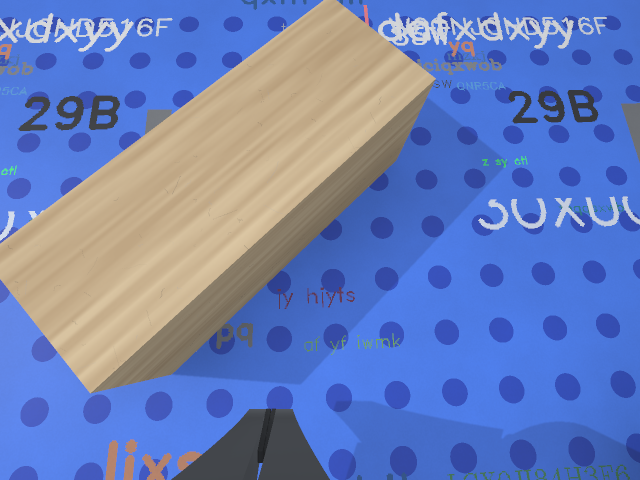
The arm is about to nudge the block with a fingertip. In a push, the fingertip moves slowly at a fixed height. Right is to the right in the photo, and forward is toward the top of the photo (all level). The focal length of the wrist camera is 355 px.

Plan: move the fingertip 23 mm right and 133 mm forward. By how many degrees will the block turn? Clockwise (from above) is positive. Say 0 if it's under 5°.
-21

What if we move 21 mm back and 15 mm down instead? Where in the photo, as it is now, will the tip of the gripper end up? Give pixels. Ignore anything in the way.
(274, 465)

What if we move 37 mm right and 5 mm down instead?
(371, 410)
